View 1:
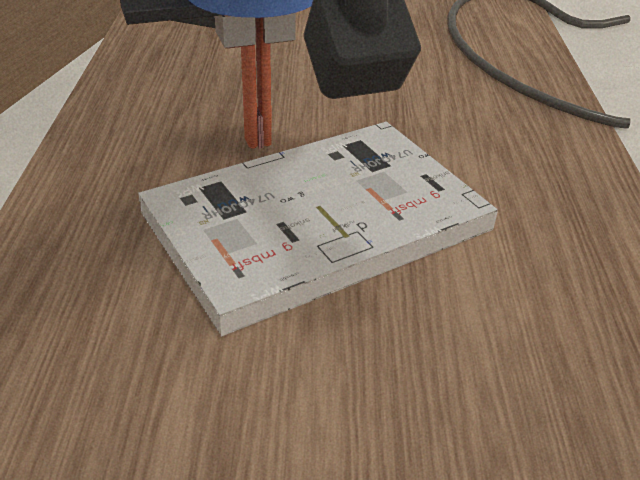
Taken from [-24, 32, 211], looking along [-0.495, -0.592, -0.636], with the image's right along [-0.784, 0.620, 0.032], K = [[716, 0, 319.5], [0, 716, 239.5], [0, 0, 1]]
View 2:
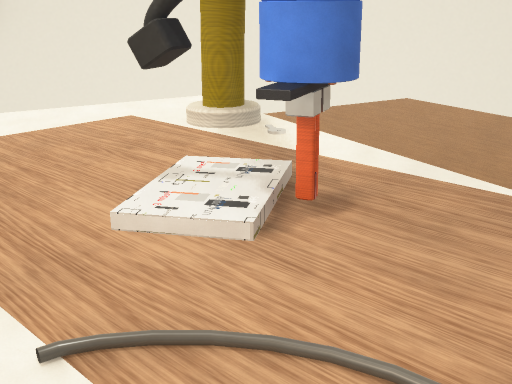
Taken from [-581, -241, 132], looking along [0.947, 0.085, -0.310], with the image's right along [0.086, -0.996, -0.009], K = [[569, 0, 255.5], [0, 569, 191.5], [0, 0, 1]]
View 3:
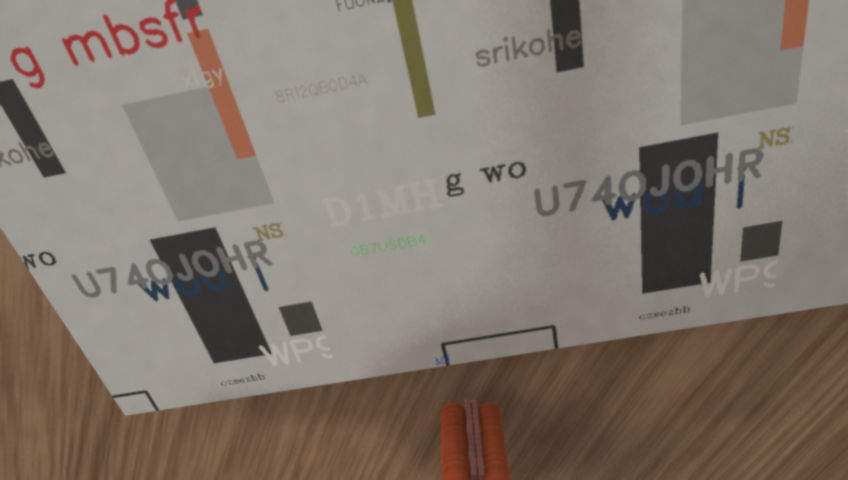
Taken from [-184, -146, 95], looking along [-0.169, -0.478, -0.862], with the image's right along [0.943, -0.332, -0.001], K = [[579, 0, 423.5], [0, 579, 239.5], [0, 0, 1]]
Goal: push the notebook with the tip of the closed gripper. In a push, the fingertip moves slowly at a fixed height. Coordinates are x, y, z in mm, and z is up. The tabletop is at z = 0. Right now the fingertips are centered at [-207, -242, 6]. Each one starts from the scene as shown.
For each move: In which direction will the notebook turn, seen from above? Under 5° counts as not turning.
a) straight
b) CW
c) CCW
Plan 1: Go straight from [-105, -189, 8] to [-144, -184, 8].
a
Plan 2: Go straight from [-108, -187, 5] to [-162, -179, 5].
a
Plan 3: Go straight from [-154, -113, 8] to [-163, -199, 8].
b
